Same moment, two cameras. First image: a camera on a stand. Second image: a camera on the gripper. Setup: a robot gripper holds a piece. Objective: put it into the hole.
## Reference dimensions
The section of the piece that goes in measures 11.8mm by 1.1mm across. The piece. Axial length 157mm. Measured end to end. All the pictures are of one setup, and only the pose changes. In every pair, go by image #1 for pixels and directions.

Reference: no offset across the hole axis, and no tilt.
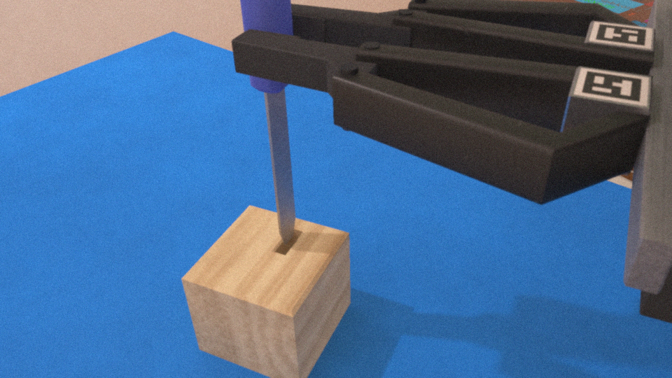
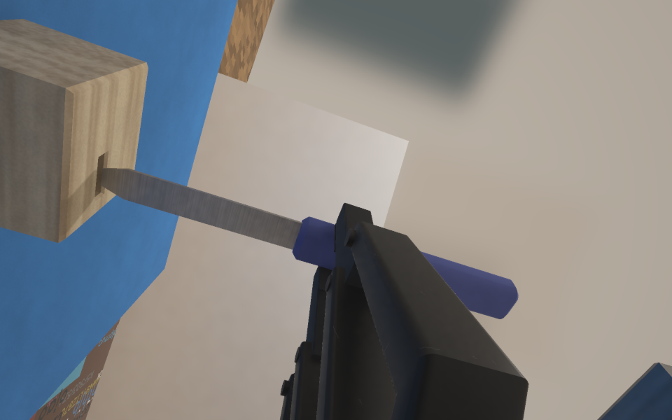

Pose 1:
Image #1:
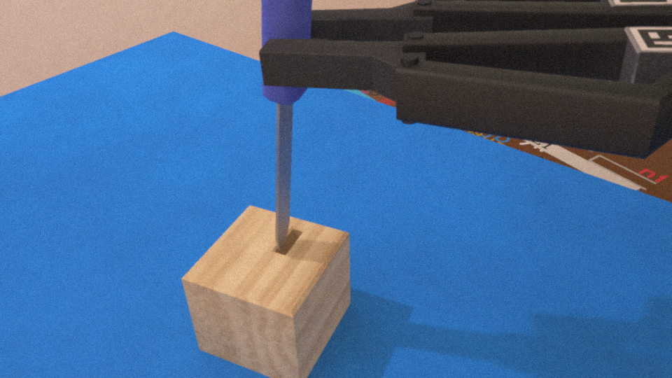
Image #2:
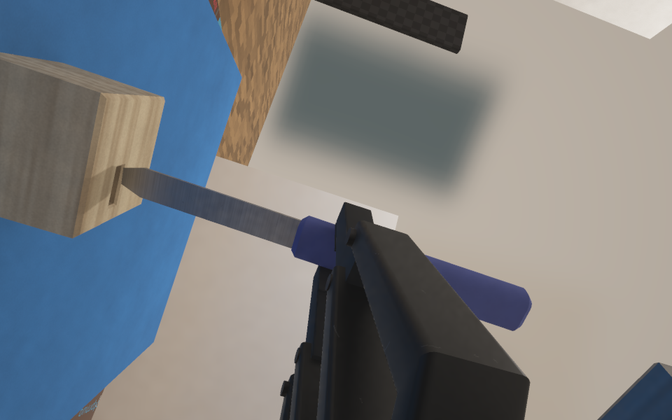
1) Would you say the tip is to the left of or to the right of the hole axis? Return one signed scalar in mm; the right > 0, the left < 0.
-2.8
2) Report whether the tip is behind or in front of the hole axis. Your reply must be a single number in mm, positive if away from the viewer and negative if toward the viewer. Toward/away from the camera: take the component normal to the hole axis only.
-3.6
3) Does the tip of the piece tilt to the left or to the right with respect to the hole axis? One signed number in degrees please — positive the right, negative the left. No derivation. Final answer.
-5
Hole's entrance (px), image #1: [289, 240]
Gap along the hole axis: 1.2 mm

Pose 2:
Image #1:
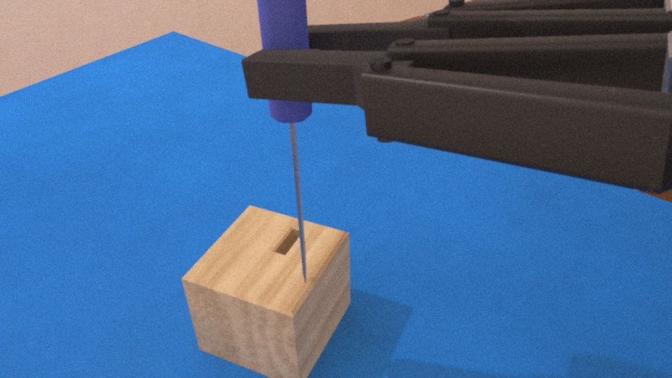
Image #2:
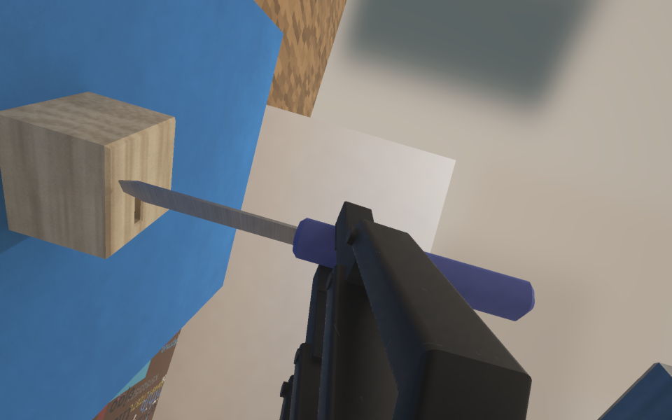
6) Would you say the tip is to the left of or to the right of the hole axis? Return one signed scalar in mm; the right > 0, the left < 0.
5.1
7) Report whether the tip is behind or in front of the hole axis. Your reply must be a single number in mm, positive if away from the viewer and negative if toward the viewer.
-25.1
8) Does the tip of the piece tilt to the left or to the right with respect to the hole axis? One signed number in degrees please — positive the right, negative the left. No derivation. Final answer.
0
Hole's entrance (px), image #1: [289, 240]
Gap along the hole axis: 3.2 mm

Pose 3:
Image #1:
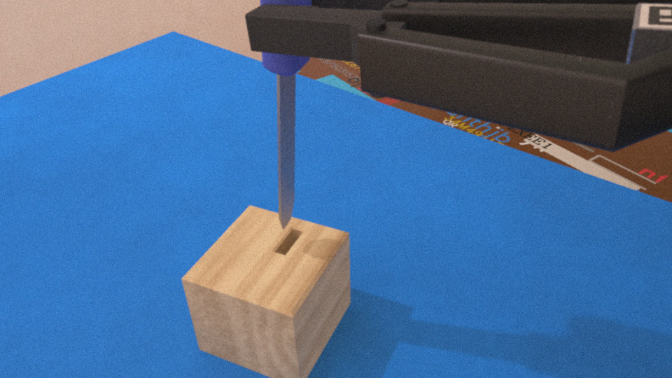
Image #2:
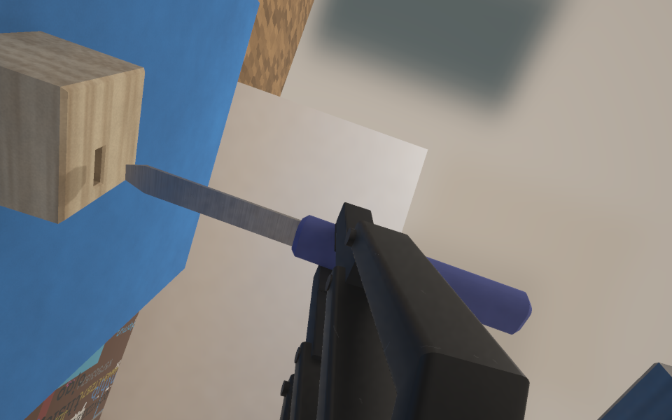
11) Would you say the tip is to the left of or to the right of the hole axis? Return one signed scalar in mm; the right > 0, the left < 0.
-0.3
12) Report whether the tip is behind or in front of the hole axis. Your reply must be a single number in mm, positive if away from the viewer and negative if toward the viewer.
-2.8
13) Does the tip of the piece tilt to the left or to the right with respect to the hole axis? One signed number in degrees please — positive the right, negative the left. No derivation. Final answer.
-4
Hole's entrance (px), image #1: [289, 240]
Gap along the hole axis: 10.7 mm
